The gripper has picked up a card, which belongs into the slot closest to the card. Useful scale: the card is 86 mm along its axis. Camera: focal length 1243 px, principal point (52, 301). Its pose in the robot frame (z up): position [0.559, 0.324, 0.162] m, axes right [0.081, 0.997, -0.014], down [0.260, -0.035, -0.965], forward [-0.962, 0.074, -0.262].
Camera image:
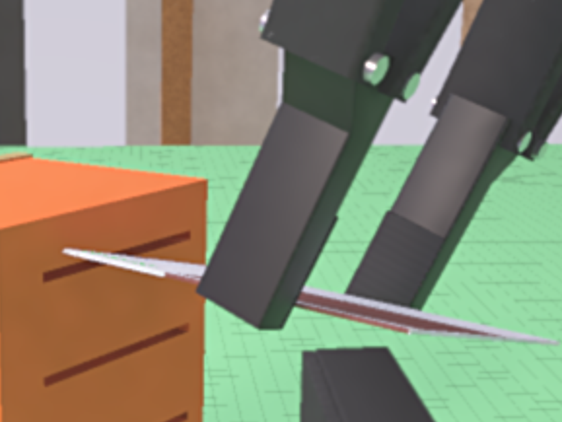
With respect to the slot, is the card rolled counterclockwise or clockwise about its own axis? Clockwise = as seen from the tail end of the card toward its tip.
clockwise
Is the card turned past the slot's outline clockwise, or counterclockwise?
clockwise
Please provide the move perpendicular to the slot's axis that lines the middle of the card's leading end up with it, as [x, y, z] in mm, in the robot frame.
[1.2, -1.3, 0.8]
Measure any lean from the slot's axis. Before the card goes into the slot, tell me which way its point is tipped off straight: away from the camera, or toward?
Away
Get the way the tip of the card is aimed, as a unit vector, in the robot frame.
[-0.80, -0.60, 0.00]
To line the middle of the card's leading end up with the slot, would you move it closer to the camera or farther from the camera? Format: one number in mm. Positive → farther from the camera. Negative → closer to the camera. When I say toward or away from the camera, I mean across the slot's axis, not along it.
-2
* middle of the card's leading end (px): (148, 260)
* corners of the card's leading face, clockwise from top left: (68, 248), (220, 267), (219, 271), (67, 253)
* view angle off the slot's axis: 53°
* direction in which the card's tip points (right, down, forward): [-0.66, -0.19, 0.73]
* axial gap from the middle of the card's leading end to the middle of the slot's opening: 6 mm
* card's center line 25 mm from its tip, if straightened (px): (241, 277)
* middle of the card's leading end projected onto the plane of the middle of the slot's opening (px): (126, 256)
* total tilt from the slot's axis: 8°
